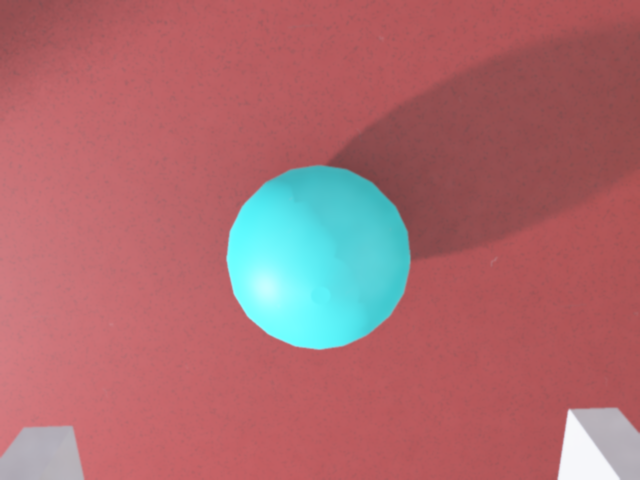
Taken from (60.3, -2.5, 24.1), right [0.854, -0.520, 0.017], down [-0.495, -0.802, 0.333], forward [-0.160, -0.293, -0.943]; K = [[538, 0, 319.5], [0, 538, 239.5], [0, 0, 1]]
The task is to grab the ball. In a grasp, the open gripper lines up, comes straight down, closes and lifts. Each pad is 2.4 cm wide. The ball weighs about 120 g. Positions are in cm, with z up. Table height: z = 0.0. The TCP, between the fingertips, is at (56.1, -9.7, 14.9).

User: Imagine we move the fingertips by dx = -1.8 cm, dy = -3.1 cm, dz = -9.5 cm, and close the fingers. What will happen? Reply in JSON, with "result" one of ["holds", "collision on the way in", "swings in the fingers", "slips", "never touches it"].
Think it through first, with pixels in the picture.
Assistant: Open fingertips: (192, 366) and (446, 357)
Their height above the table: 5.4 cm
Way in: clear.
The fingers overlap it by 0.7 cm from their tips.
They meet a corner or a slope.
That's too steep for friction to hold.
Answer: {"result": "slips"}

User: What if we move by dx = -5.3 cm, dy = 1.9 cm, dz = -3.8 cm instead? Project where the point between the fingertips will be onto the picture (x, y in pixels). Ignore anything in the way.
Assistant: (125, 400)

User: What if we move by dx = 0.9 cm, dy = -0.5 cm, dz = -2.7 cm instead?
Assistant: (359, 386)

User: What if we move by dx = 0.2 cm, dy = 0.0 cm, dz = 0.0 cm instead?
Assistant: (332, 457)

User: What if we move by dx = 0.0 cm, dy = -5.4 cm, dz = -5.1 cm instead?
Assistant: (404, 462)

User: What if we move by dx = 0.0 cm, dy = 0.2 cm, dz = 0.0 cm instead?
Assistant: (317, 455)
